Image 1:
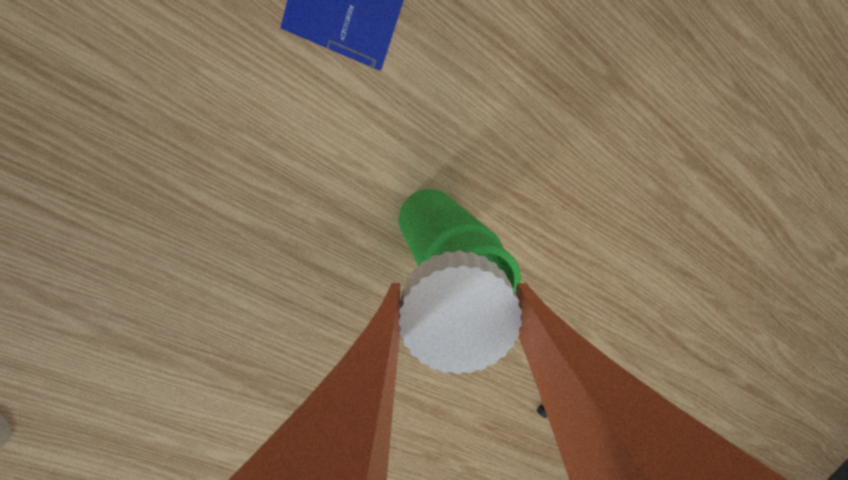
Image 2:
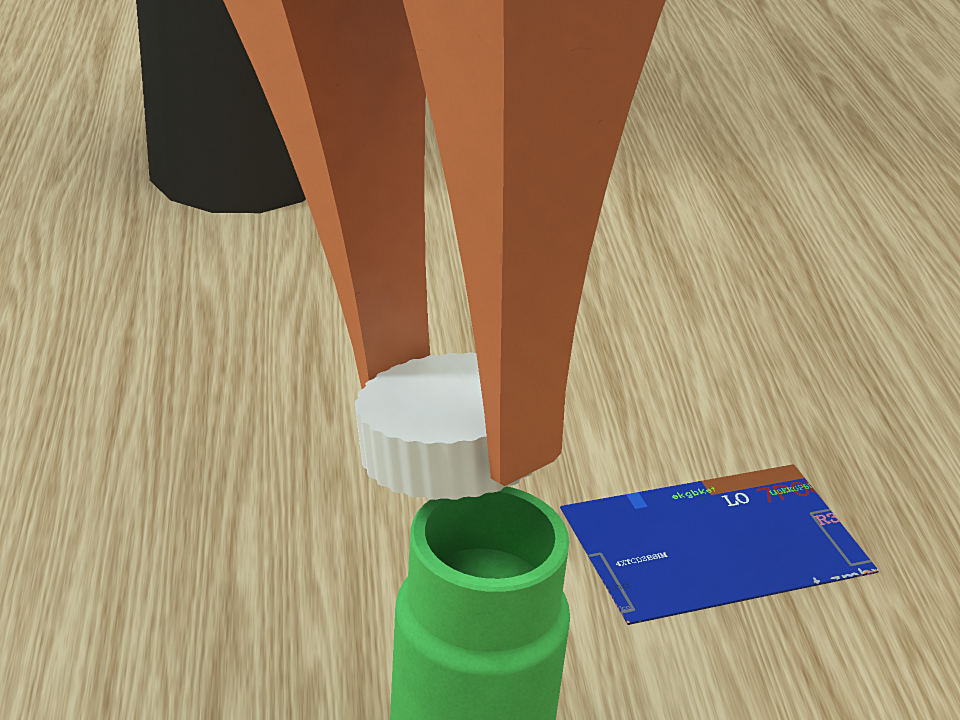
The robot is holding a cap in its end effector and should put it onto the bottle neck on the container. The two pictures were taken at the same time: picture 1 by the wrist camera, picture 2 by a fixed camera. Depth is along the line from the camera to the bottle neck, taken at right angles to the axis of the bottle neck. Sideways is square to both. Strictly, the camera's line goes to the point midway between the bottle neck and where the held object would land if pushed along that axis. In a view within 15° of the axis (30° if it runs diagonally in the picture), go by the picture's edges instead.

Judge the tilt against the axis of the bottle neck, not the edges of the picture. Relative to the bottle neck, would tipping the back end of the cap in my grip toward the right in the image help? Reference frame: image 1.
Yes
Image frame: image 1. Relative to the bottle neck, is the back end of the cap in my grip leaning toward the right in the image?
No
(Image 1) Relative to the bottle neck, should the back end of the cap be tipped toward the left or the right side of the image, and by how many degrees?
Toward the right side, 10 degrees
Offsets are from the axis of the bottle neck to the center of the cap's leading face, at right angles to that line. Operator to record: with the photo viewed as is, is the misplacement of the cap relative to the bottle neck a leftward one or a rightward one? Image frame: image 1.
Leftward
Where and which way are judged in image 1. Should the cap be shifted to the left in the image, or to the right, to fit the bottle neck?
It should be shifted to the right.
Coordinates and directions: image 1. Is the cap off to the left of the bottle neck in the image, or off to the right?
It's off to the left.
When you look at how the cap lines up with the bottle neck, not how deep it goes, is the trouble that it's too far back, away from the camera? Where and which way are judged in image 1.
No
